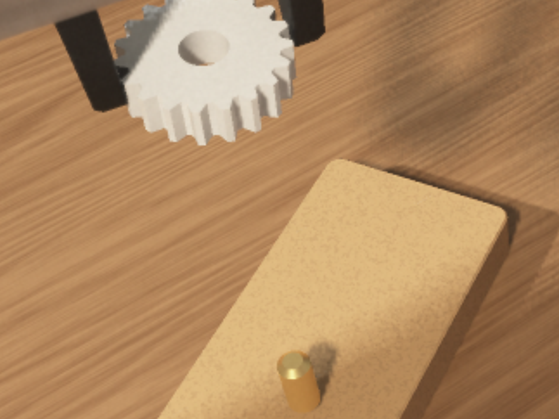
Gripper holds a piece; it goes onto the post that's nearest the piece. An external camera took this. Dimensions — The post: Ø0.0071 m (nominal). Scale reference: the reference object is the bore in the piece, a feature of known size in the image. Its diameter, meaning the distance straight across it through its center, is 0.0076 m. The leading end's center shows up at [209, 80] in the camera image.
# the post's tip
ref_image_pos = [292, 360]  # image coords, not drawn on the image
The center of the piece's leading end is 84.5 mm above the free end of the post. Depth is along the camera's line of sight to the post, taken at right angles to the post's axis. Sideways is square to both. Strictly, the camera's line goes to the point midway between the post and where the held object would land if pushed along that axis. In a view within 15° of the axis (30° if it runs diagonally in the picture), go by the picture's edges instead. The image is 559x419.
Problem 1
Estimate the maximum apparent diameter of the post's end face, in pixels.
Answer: 21 px
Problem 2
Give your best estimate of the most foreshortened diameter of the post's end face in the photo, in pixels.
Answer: 17 px
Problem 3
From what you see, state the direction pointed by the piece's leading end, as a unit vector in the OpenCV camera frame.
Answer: [-0.06, 0.61, 0.79]
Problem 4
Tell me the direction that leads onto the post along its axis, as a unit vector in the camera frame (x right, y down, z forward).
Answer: [0.03, 0.62, 0.79]
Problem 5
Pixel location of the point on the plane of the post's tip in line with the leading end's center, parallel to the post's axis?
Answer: [298, 373]
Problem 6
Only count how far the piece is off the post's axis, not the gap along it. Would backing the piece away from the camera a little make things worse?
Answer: No
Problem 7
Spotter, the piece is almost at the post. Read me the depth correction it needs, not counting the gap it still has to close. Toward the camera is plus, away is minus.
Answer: -3.5 mm
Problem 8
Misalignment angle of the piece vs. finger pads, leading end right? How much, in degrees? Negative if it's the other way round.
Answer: -3
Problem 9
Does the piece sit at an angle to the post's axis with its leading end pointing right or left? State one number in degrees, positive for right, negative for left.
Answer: -5
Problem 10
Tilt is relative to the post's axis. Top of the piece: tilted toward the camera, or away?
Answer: Toward
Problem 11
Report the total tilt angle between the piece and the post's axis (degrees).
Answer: 5 degrees
